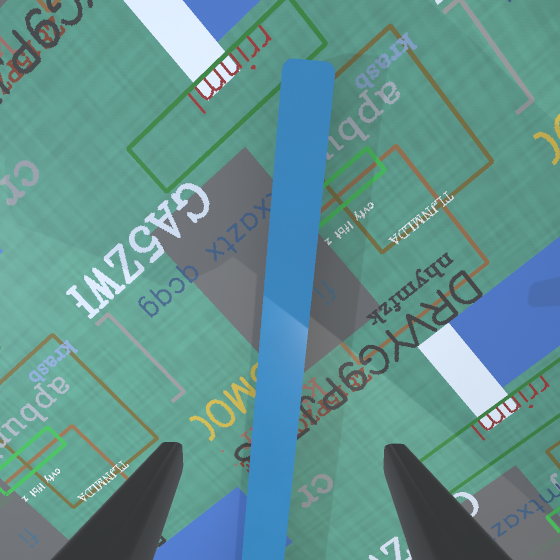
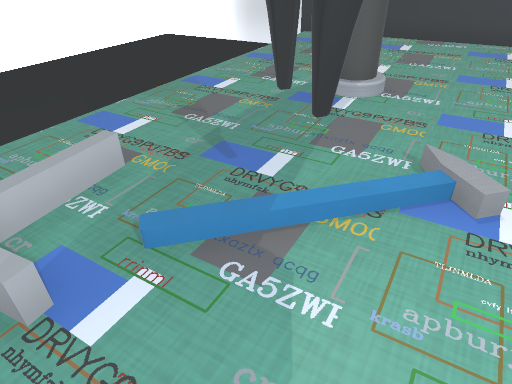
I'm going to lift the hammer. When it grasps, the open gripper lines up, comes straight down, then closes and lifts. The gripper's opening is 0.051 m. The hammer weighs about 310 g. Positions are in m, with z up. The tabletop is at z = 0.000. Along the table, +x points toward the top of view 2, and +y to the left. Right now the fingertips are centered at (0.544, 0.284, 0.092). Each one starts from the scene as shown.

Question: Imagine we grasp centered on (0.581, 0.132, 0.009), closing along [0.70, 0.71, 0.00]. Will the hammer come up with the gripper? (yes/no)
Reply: no

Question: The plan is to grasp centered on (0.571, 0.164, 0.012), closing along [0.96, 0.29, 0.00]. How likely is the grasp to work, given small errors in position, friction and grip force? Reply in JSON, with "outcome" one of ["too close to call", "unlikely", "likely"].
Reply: {"outcome": "too close to call"}

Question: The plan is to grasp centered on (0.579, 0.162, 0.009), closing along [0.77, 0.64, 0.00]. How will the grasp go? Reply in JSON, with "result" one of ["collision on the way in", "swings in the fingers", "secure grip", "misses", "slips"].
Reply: {"result": "collision on the way in"}

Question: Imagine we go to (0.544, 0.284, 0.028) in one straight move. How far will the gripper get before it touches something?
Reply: All the way

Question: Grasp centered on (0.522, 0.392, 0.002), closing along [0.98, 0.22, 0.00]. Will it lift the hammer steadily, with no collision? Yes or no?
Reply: No

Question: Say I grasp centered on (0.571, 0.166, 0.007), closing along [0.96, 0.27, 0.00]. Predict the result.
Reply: It's held firmly, and lifts cleanly.

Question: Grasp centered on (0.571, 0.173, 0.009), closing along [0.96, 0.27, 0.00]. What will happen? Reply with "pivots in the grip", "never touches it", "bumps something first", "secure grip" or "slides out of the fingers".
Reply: secure grip
